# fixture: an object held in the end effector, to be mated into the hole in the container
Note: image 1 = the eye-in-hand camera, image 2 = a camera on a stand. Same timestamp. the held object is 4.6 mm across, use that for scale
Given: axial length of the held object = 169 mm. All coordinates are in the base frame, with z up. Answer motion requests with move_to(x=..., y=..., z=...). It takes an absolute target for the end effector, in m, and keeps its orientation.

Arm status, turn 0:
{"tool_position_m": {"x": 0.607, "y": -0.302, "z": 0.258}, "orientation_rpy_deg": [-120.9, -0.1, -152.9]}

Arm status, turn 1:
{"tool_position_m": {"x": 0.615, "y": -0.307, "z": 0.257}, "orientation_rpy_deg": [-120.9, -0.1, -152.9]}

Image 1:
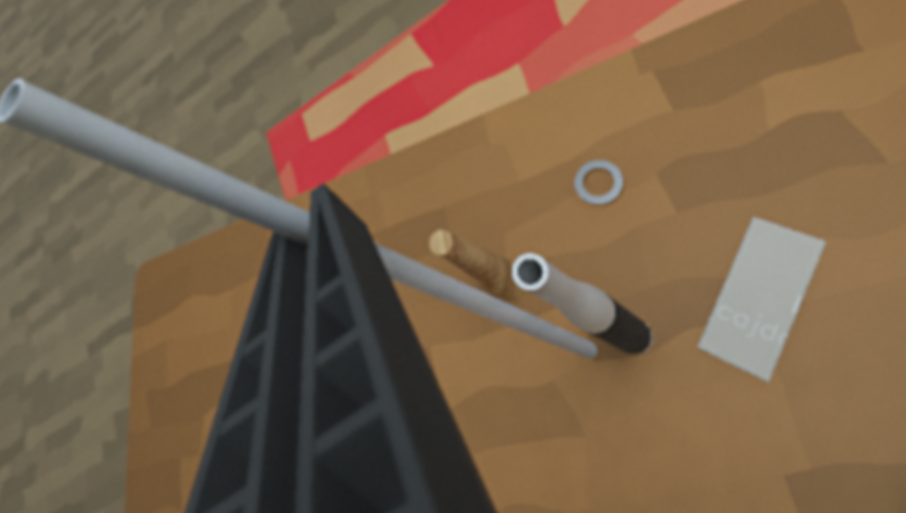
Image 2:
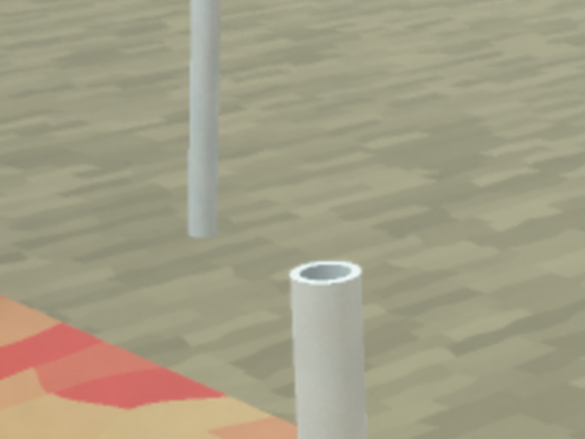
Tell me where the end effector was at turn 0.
{"x": 0.607, "y": -0.302, "z": 0.258}

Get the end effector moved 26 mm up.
move_to(x=0.615, y=-0.307, z=0.283)

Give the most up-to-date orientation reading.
[-120.9, -0.1, -152.9]
